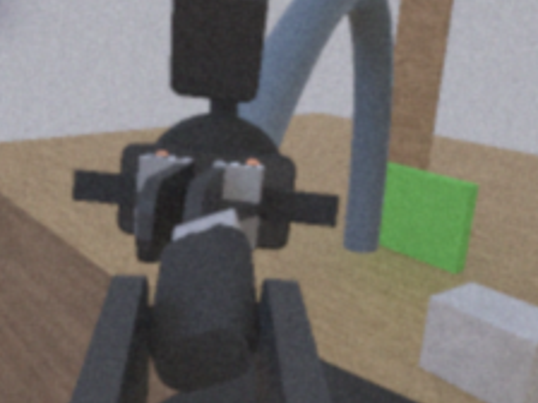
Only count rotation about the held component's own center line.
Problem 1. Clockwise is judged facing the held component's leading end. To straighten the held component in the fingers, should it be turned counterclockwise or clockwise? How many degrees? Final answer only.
Counterclockwise, 21°

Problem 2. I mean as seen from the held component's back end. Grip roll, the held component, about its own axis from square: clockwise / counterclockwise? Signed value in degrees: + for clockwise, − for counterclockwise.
-21
